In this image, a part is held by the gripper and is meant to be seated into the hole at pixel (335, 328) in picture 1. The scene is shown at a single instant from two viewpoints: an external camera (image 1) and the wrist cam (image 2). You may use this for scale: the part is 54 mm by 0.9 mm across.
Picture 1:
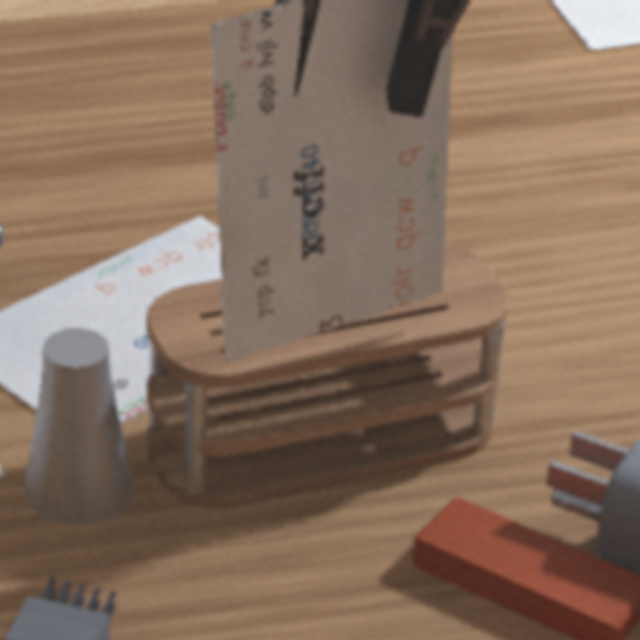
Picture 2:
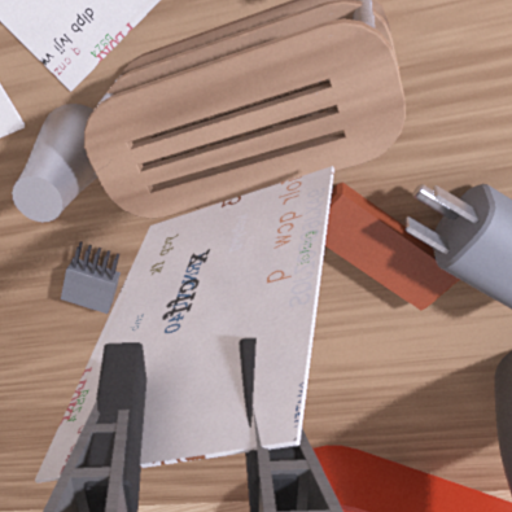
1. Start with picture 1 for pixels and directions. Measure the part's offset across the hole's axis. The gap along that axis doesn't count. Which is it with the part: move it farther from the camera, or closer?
Move it farther from the camera, 7.5 mm.
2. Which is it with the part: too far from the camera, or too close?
Too close to the camera, 7.5 mm.
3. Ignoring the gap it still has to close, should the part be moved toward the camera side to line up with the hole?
No
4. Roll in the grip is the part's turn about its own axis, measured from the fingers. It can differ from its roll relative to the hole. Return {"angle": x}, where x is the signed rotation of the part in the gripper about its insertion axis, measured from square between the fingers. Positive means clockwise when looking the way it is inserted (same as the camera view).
{"angle": -25}
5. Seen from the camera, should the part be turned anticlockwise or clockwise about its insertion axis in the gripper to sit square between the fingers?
Clockwise
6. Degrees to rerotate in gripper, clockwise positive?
+25°
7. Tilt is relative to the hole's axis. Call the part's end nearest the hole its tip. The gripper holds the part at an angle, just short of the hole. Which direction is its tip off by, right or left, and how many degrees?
Right, 3 degrees
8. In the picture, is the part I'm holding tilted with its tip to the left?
No
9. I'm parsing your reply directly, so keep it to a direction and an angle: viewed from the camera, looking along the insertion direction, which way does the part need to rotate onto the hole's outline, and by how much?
clockwise 5°
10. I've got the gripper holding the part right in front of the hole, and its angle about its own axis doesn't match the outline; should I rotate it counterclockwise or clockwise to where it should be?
Rotate it 5° clockwise.
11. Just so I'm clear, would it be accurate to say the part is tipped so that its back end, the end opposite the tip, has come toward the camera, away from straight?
Yes
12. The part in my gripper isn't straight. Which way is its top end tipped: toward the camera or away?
Toward the camera.
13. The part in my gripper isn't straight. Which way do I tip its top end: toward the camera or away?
Away from the camera.
